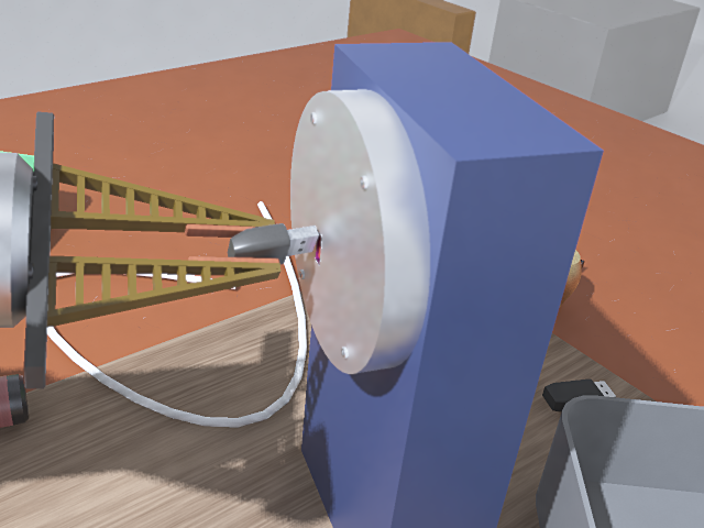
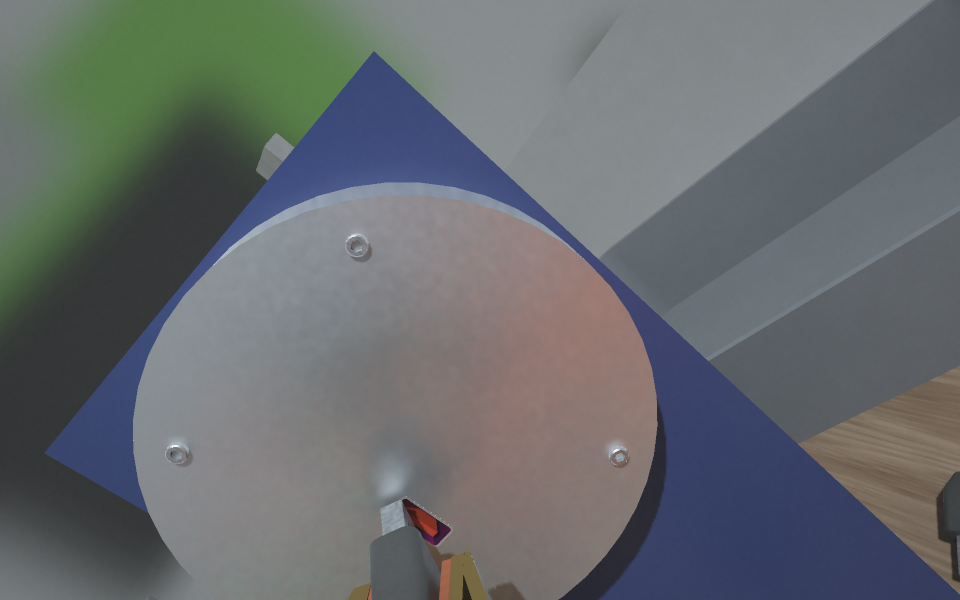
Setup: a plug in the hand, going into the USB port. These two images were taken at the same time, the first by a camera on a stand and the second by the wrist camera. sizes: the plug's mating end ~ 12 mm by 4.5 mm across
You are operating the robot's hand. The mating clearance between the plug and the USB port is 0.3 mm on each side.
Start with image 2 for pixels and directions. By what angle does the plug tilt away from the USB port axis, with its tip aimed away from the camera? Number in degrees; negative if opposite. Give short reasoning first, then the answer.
If it were straight, the plug would be seen about 37° from end-on
It's seen about 36° from end-on
Its rear end leans 37 - 36 = 1° towards the camera, so its tip points away from the camera
=> 1

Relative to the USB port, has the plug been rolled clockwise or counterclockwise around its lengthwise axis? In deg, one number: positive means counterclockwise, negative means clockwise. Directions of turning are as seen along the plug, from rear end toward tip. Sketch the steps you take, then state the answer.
Across its tip, its midline runs from [391, 531] to [412, 521]
Matched to the USB port, that would run from [395, 534] to [409, 518]
So it's rolled about 27° clockwise
=> -27

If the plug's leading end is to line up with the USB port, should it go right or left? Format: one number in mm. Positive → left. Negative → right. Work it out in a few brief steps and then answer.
Tip at [402, 526], USB port at [420, 522]
Gap along the axis ≈ 1.3 mm
Pushed straight in, it lands at [402, 522]
Its miss has a component of 18.3 px left
Scale that way ≈ 5.01 px/mm
Offset = 18.3 / 5.01 = 3.7 mm
=> -3.7

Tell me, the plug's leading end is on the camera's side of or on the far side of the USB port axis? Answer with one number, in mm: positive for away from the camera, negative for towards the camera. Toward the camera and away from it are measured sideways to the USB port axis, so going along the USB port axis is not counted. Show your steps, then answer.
Image 2: tip at [402, 526], USB port at [420, 522]
Image 1: tip at [314, 238], USB port at [318, 248]
Let g be the gap along the axis, d the offset away from image 2's camera, and s the offset to the right in image 2
s ≈ -3.7 mm
In image 2 it looks 0.4 mm out along the axis: 0.6 g + 0.8 d + 0.02 s = 0.4
In image 1 it looks 1.3 mm out along the axis: 0.95 g + 0.29 d - 0.05 s = 1.3
Solving: g = 1.3 mm, d = -0.4 mm
=> -0.4

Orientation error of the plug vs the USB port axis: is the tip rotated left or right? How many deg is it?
left, 4°

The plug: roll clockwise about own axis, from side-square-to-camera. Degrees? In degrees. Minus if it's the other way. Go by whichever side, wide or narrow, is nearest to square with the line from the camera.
-16
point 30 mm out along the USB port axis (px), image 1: [240, 256]
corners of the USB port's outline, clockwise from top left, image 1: [317, 230], [322, 237], [319, 265], [315, 258]
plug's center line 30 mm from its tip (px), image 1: [236, 251]
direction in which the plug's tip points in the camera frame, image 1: [0.91, -0.17, 0.37]
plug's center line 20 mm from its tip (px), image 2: [412, 597]
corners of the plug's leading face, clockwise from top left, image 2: [379, 508], [401, 498], [424, 544], [403, 553]
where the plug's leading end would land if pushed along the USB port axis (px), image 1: [317, 238]

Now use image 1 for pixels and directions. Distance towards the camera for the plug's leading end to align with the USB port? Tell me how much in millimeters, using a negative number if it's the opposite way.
0.3

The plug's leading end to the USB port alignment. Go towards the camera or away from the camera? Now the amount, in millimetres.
towards, 0.3 mm
